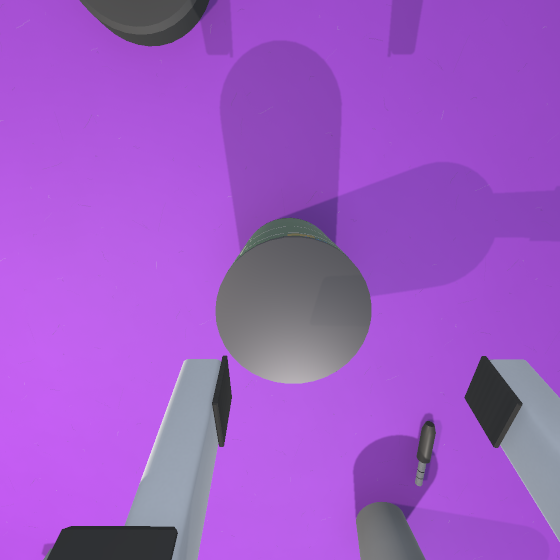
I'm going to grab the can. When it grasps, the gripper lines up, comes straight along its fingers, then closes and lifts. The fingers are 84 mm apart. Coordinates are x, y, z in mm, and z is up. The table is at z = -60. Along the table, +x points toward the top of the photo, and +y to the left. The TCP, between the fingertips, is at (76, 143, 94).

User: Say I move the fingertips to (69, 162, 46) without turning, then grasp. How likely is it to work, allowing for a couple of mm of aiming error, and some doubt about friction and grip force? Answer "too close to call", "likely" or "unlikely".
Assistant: too close to call
